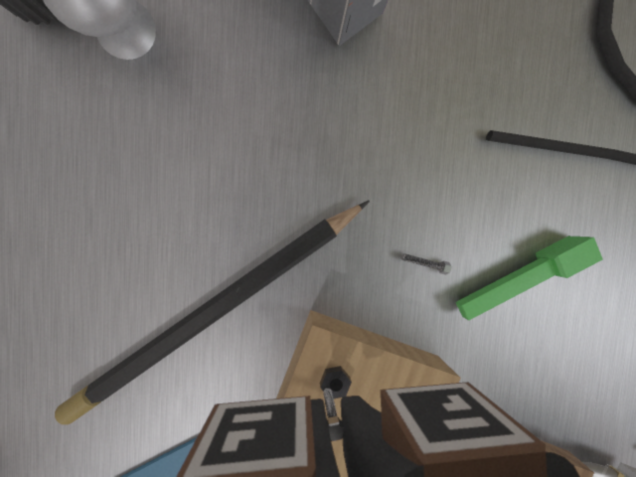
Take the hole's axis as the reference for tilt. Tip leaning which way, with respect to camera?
Away from the camera.

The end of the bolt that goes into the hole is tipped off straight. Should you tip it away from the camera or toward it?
toward

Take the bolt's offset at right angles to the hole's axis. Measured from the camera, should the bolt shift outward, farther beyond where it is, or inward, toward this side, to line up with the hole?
Inward

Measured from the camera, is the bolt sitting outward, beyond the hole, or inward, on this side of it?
Outward

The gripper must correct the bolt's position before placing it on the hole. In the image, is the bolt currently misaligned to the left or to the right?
To the left

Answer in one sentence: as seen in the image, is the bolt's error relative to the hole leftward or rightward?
Its error is leftward.
